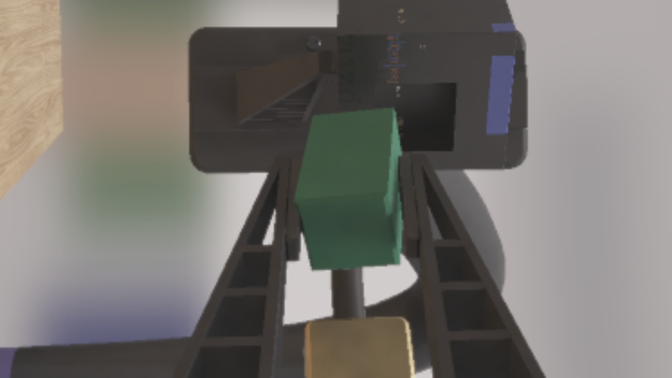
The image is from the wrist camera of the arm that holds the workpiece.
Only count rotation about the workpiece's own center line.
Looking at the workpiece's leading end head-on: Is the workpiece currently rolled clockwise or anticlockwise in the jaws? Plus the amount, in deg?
Clockwise, 8°
